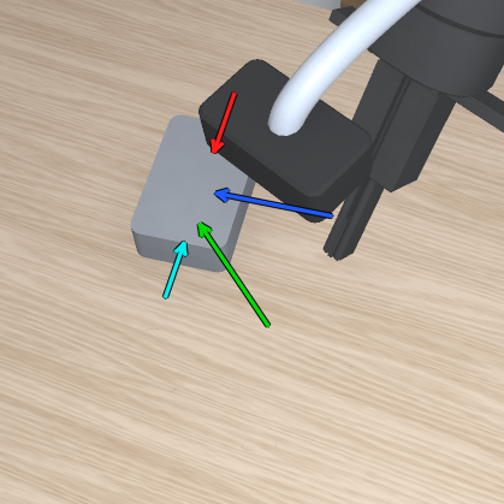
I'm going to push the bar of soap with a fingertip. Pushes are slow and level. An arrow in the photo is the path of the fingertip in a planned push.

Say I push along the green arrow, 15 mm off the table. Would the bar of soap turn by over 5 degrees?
Yes.
